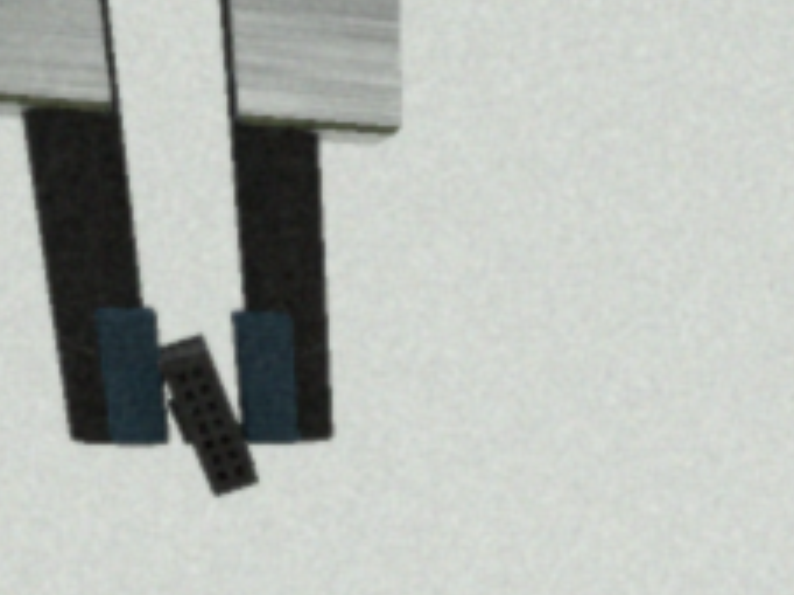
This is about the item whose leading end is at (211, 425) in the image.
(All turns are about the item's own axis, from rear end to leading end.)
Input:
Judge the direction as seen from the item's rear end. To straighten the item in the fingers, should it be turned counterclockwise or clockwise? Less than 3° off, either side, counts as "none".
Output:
counterclockwise
